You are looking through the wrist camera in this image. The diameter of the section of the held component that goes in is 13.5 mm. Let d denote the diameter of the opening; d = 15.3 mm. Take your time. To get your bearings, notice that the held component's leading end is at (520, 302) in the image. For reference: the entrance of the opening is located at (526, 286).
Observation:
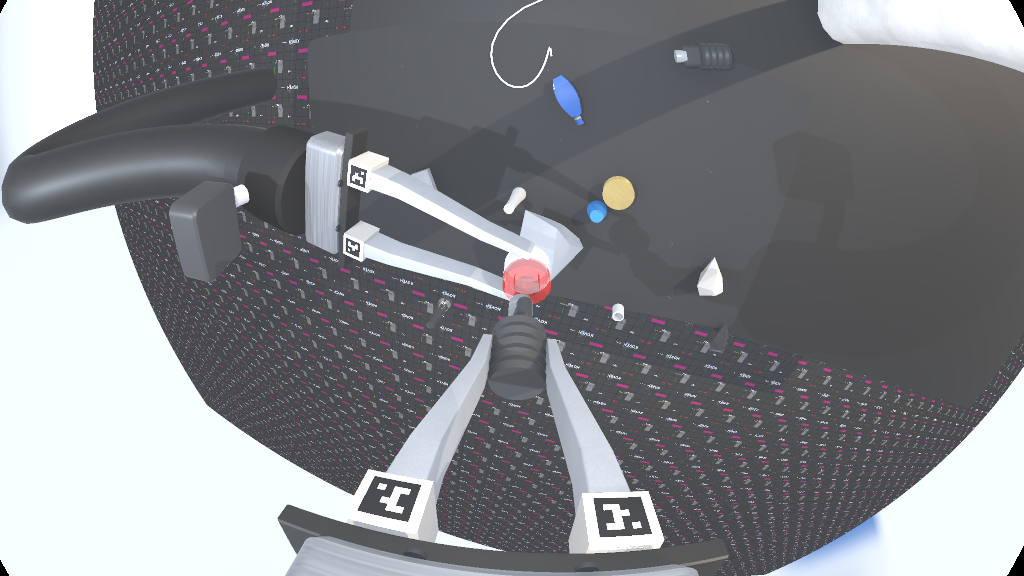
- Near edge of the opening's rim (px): (527, 276)
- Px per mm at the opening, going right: 1.7
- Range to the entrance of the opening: 20.7 cm
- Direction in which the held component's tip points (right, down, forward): [0.06, -0.61, 0.79]
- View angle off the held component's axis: 41°
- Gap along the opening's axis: 5 mm
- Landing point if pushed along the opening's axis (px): (521, 297)
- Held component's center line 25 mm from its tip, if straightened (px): (519, 333)

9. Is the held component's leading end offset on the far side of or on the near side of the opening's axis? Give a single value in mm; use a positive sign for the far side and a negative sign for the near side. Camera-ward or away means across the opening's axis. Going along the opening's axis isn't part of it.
8

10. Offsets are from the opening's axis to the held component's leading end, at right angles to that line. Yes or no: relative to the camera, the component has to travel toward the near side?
Yes

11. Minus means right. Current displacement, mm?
3 mm

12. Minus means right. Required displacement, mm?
-3 mm
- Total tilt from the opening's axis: 0°
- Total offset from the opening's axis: 8 mm
